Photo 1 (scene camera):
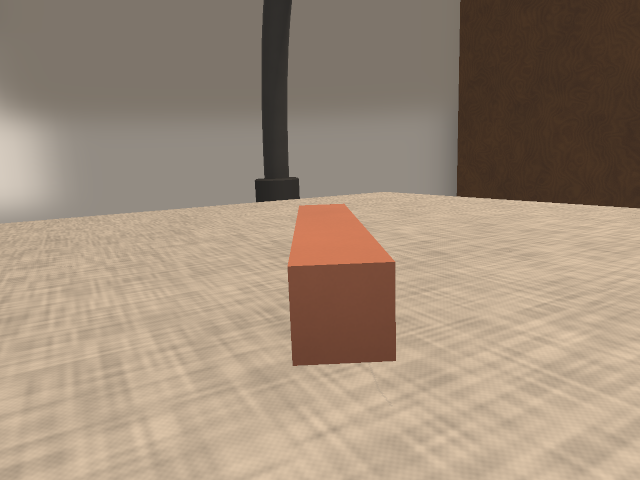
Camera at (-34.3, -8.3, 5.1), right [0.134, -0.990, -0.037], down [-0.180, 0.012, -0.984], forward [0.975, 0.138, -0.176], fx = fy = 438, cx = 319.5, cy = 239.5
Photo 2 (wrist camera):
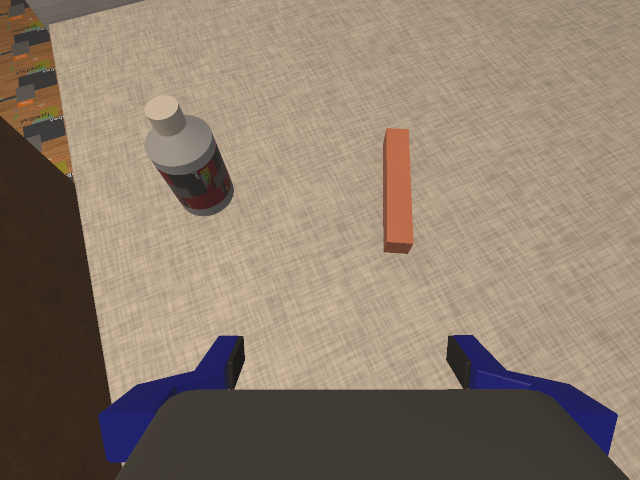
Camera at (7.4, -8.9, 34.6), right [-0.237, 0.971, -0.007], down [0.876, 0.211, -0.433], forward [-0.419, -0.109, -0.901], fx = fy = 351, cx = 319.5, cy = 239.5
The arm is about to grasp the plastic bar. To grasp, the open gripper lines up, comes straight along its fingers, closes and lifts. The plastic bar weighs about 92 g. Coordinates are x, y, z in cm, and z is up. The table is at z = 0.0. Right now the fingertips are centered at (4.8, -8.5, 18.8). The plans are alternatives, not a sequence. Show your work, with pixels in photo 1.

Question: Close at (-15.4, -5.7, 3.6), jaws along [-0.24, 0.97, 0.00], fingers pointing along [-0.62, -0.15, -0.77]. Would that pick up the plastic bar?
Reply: Open fingertips: (217, 199) and (420, 190)
Their height above the table: 3.6 cm
Way in: clear.
Between the pads: nothing. They close 0.9 cm short of it.
Answer: No

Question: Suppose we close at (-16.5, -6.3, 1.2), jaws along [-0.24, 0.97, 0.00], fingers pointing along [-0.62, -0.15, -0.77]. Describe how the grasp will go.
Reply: Open fingertips: (227, 260) and (436, 248)
Their height above the table: 1.2 cm
Way in: clear.
The fingers overlap it by 2.3 cm from their tips.
Width at the pads: 2.7 cm
Once gripped, the pads press on it head-on.
Weight: about 92 g
Center of mass: (328, 252)
The pads can hold that.
Answer: It's held firmly, and lifts cleanly.

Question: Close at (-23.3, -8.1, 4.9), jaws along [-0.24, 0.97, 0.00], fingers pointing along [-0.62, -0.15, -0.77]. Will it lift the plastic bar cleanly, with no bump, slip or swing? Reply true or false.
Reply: Open fingertips: (188, 173) and (542, 159)
Their height above the table: 4.9 cm
Way in: clear.
Between the pads: nothing. They close 3.0 cm to the side of it.
Answer: false

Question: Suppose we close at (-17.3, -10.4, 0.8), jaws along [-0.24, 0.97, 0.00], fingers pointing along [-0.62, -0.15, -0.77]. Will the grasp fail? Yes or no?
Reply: Open fingertips: (324, 275) and (544, 262)
Their height above the table: 0.8 cm
Way in: a finger hits the plastic bar at (295, 222).
Answer: Yes

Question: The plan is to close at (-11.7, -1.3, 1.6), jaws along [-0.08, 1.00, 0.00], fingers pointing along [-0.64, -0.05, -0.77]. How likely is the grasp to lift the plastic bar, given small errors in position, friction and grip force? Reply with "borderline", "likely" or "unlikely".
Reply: Open fingertips: (170, 230) and (331, 226)
Their height above the table: 1.6 cm
Way in: a finger hits the plastic bar at (345, 205).
Answer: unlikely
